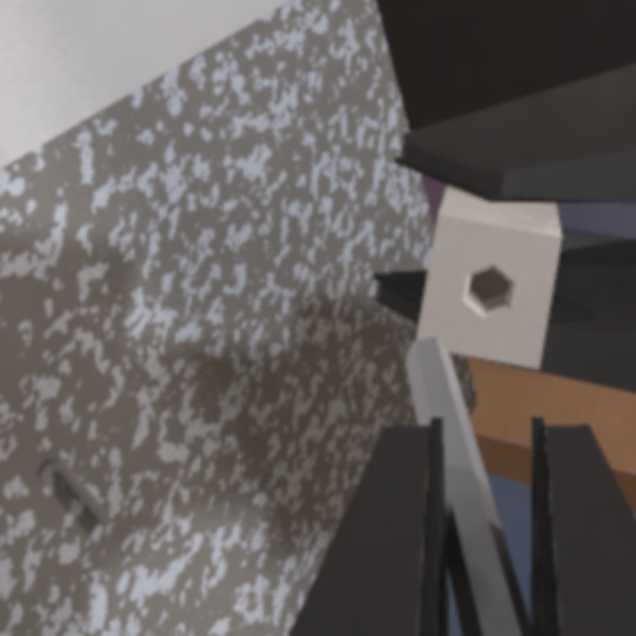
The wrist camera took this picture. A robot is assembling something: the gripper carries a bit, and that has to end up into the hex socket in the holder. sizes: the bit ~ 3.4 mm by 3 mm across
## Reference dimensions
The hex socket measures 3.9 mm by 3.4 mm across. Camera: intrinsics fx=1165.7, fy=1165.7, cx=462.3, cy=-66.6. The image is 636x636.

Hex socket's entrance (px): (488, 291)
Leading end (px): (426, 356)
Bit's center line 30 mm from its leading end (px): (488, 596)
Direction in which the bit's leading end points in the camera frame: [-0.13, -0.05, 0.99]
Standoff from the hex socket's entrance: 11.7 mm
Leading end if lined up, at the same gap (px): (485, 333)
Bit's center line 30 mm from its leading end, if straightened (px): (382, 551)
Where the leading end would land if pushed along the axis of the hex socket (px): (437, 311)
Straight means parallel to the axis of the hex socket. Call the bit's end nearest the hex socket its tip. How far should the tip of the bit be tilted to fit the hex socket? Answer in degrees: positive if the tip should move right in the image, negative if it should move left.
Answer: +11°
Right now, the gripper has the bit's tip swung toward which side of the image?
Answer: Left
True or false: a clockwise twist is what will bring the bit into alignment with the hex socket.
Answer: False
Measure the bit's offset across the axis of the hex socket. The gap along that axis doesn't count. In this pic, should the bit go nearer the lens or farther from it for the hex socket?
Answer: Nearer
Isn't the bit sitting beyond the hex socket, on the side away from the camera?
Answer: Yes
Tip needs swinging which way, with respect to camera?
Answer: Away from the camera.
